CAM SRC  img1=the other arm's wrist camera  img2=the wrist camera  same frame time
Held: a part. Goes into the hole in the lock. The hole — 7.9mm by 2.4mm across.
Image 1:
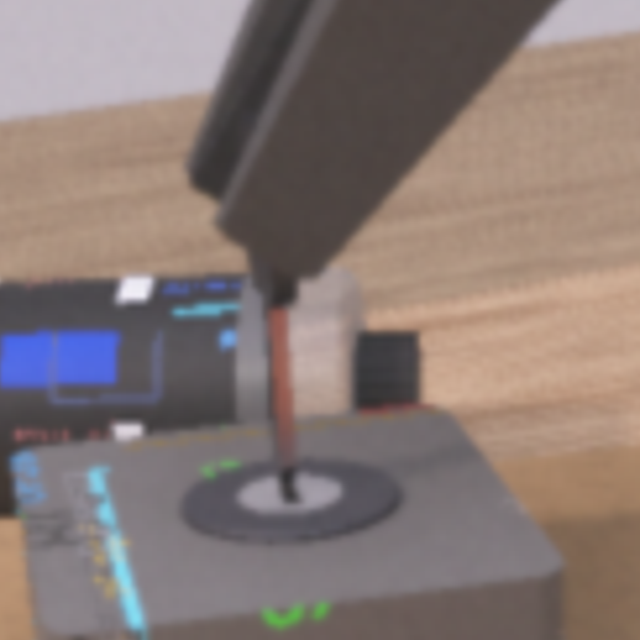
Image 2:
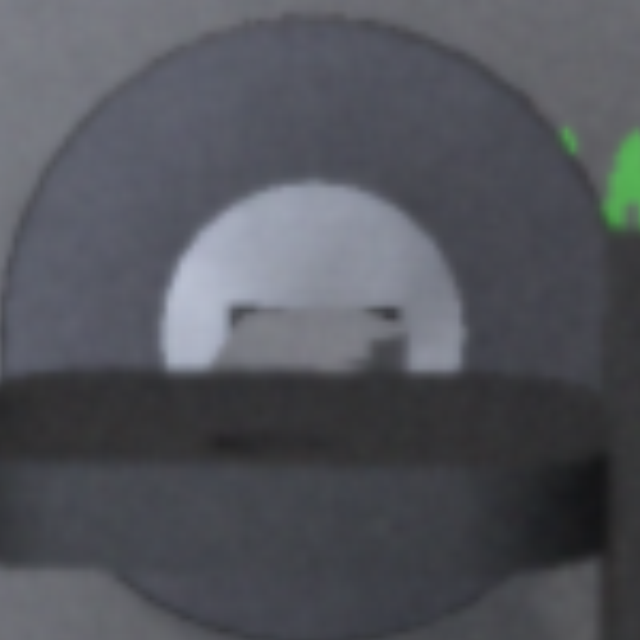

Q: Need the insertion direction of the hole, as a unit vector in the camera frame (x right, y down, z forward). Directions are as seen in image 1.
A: [0.06, 0.91, 0.42]
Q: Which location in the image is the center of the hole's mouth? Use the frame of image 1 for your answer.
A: x=289, y=493
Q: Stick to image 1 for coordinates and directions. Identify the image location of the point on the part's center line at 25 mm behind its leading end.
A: x=272, y=293
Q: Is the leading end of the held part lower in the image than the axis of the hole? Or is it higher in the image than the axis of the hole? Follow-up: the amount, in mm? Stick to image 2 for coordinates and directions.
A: Higher, 0.3 mm
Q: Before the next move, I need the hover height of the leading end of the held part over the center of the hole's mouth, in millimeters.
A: 1.6 mm
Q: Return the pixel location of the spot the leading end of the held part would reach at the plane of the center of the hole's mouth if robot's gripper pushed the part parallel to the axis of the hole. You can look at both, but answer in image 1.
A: x=286, y=491
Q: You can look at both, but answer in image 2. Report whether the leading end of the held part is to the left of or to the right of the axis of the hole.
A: Right
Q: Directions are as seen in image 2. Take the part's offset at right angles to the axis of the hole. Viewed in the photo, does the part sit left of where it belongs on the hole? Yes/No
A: No
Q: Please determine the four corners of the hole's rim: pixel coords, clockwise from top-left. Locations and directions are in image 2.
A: x=227, y=305, x=399, y=307, x=399, y=360, x=226, y=358
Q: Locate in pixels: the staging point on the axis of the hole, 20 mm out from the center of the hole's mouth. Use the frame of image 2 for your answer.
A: x=283, y=395
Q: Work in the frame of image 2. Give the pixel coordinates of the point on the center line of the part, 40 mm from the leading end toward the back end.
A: x=271, y=483
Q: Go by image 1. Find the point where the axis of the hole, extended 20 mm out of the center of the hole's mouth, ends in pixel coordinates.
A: x=279, y=345
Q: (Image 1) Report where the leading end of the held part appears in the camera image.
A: x=285, y=480
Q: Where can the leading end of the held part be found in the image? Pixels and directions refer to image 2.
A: x=333, y=331
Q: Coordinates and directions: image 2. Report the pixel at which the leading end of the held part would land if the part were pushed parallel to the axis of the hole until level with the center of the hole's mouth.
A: x=335, y=327
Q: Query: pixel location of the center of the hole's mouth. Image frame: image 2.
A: x=313, y=332
